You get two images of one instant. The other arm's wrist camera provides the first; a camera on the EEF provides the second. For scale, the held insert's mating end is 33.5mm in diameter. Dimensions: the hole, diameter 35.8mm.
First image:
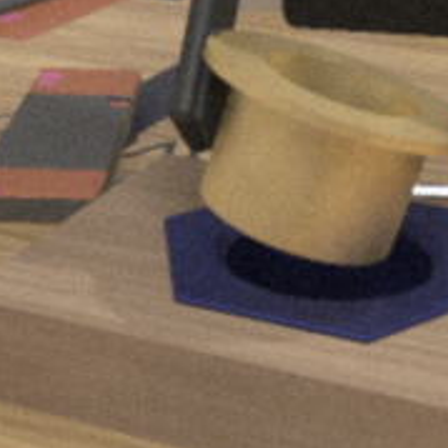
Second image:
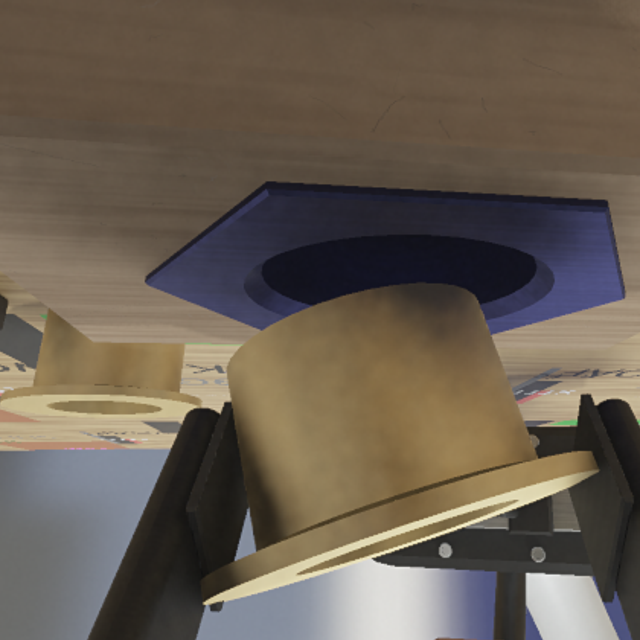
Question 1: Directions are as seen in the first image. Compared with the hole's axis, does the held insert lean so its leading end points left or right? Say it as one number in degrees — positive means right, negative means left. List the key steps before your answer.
Leading end at x=295, y=216
20 mm back along its center line: x=335, y=105
If it were straight, that would be at x=300, y=100
The difference has a component of 35.2 px right
At about 6.23 px/mm, that's 35.2 / 6.23 = 5.7 mm
Its tail end leans asin(5.7 / 20) = 17° that way, so its leading end points left
=> -17
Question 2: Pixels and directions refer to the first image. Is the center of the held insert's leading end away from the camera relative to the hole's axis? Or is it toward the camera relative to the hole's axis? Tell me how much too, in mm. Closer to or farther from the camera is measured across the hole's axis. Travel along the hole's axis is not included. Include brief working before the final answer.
The first image: leading end at x=295, y=216, hole at x=329, y=248
The second image: leading end at x=357, y=345, hole at x=400, y=292
Let g be the gap along the axis, d the offset away from the first image's camera, and s the offset to the right in the first image
s ≈ -6.0 mm
In the first image it looks 5.1 mm out along the axis: 0.91 g + 0.41 d + 0.01 s = 5.1
In the second image it looks 6.7 mm out along the axis: 0.95 g - 0.29 d - 0.06 s = 6.7
Solving: g = 6.3 mm, d = -1.3 mm
=> Toward, 1.3 mm
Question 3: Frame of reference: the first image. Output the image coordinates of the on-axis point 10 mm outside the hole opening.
x=332, y=194
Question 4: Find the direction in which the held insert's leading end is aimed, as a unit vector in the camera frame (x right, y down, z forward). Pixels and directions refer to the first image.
[-0.31, 0.85, 0.43]
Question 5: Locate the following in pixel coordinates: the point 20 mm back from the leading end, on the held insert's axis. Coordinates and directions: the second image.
x=401, y=503
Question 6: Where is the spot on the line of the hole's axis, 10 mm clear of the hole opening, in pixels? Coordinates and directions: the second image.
x=401, y=369
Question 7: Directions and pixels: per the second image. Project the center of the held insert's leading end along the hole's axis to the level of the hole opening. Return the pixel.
x=358, y=299
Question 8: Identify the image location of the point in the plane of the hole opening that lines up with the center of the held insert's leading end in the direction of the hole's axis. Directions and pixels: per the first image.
x=294, y=250
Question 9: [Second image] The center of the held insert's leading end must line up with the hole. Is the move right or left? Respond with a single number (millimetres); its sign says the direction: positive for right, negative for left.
5.5
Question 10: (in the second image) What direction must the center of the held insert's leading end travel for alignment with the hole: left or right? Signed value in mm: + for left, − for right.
-5.5
